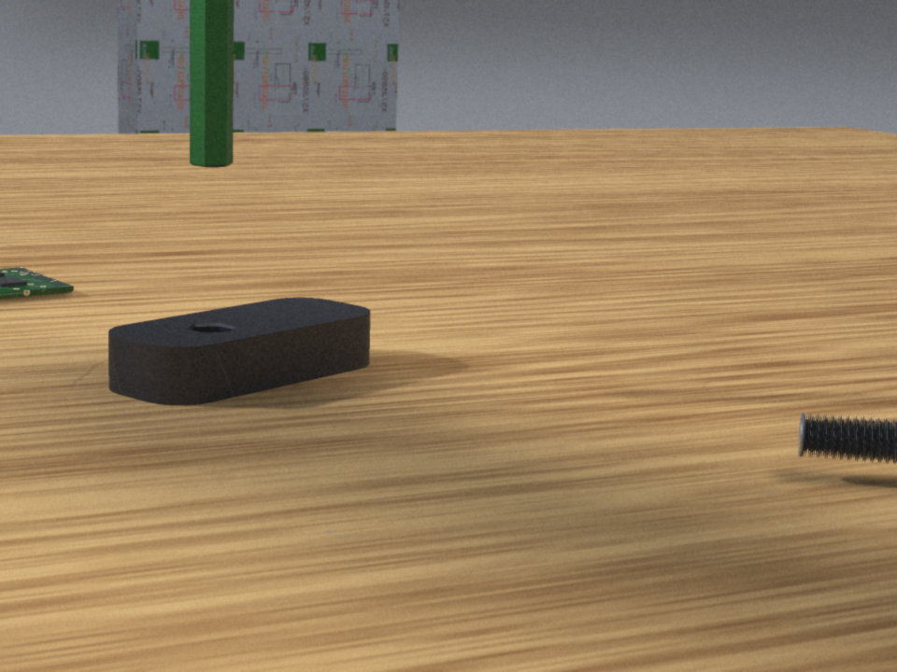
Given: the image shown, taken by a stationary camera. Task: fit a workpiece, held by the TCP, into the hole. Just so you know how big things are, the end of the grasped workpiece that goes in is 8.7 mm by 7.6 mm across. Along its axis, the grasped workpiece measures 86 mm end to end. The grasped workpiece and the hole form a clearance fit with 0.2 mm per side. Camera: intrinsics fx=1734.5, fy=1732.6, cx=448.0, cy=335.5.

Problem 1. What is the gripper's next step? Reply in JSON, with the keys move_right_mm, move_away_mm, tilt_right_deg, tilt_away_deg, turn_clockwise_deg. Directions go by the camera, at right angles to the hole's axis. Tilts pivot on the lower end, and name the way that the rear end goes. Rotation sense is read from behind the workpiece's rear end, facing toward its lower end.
{"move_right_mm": 0.2, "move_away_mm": -0.1, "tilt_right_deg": 0, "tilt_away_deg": 0, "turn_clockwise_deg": 0}
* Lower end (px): (211, 165)
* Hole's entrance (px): (211, 327)
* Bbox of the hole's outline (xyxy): [189, 323, 233, 332]
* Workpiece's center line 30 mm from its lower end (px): (211, 12)
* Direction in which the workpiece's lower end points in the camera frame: [-0.03, 0.98, 0.20]
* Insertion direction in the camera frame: [-0.03, 0.98, 0.20]
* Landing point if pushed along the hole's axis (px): (210, 327)
